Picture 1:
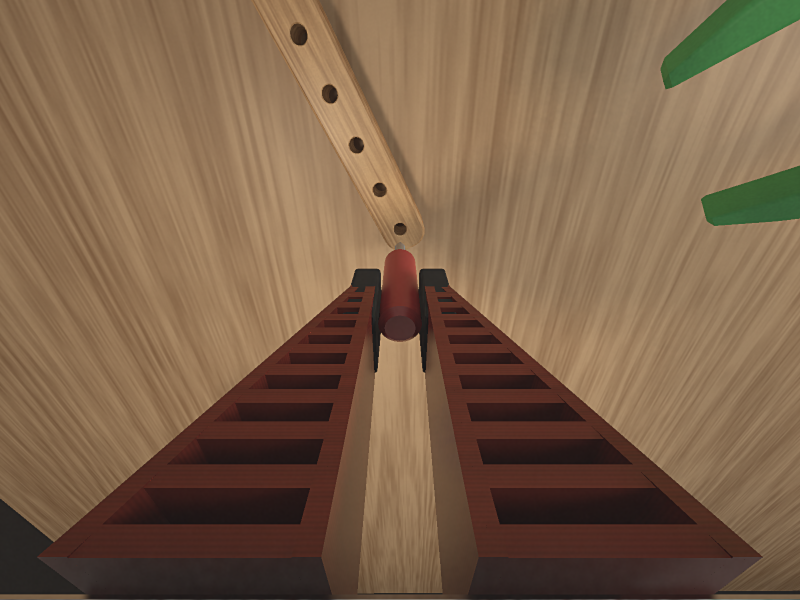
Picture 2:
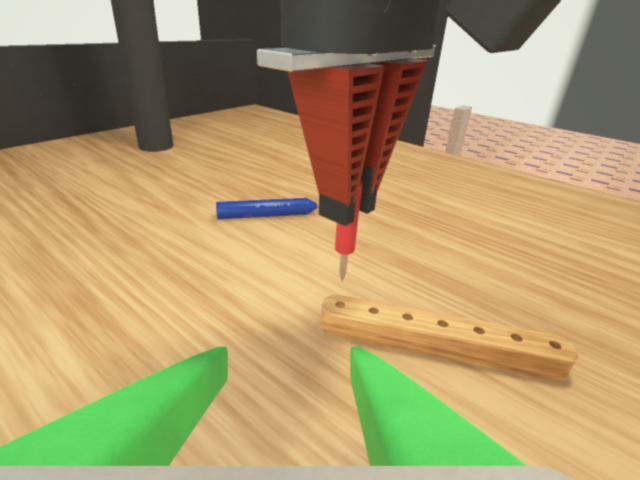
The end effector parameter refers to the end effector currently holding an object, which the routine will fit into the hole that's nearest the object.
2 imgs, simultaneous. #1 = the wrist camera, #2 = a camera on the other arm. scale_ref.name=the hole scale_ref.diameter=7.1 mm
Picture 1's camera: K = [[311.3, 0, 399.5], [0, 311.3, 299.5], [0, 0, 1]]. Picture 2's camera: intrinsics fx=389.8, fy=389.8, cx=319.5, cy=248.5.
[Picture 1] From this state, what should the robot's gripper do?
It's lined up and straight, so slide it straight in.
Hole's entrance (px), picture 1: x=400, y=229
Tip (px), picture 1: x=400, y=242
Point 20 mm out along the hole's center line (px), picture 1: x=400, y=242
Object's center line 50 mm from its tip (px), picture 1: x=400, y=291
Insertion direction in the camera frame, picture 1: [0.00, -0.51, 0.86]
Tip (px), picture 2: x=341, y=281
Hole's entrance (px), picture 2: x=340, y=303
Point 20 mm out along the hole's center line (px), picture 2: x=342, y=280
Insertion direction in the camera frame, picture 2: [-0.05, 0.85, 0.53]
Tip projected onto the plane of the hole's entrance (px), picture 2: x=339, y=303
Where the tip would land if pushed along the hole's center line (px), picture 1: x=400, y=230
